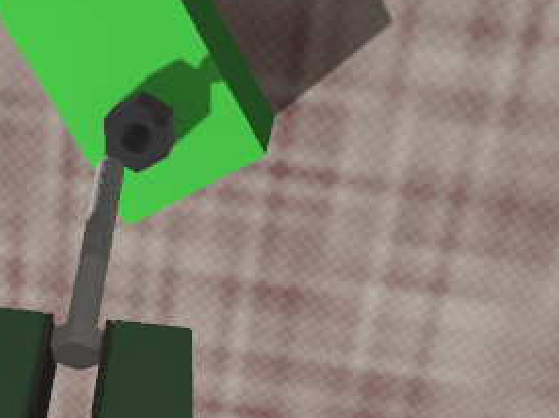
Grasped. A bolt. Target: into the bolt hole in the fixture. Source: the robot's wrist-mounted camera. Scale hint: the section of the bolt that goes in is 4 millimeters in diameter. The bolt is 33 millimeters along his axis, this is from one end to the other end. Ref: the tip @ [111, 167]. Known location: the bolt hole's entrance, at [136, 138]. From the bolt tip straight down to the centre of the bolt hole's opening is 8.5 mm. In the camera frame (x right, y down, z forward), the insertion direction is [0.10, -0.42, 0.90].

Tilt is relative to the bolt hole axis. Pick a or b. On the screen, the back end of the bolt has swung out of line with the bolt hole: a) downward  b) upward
a
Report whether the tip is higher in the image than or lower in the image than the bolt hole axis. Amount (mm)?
2 mm lower
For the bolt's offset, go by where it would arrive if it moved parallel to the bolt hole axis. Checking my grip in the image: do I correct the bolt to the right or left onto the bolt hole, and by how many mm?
Right, 2 mm
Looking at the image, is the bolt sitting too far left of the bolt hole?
Yes
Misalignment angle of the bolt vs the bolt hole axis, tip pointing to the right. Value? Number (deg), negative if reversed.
-1.0
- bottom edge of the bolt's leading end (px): [112, 177]
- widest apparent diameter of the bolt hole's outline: 31 px
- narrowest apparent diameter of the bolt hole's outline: 29 px
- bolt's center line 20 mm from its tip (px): [90, 277]
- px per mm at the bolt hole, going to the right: 6.8
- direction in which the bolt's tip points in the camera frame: [0.07, -0.80, 0.59]
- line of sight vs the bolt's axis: 46.1 degrees
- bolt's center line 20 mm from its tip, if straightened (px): [80, 213]
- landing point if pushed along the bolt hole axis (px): [122, 150]
